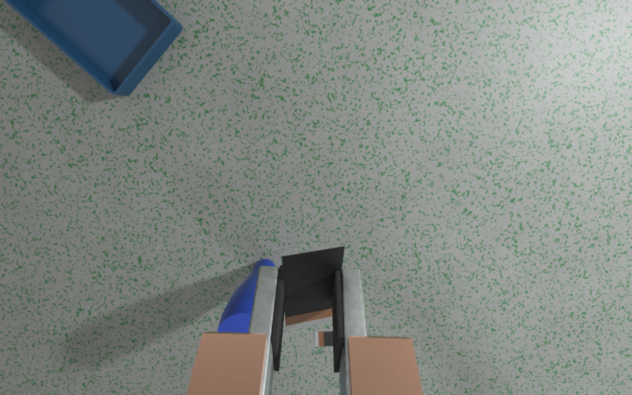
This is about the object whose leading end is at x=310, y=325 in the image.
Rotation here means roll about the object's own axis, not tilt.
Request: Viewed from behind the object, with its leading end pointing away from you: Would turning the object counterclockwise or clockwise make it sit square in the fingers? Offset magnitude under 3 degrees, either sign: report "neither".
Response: Clockwise
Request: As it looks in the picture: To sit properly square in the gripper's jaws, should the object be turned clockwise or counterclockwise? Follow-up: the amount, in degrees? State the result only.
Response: 14 degrees clockwise
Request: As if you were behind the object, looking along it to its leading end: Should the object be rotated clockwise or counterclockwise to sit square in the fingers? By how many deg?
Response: 14 degrees clockwise
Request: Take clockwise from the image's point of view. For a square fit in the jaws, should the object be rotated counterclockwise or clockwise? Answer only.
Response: Clockwise
